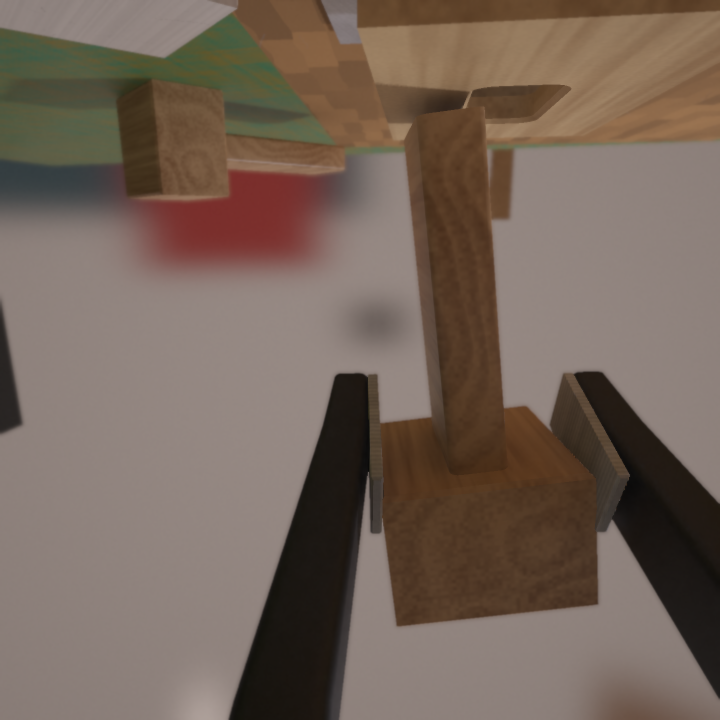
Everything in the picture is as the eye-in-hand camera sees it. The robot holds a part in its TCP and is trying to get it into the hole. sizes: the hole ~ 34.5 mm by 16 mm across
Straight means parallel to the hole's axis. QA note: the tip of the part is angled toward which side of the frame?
Left
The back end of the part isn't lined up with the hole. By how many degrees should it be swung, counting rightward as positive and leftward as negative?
-7°
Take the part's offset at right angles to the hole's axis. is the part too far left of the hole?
yes
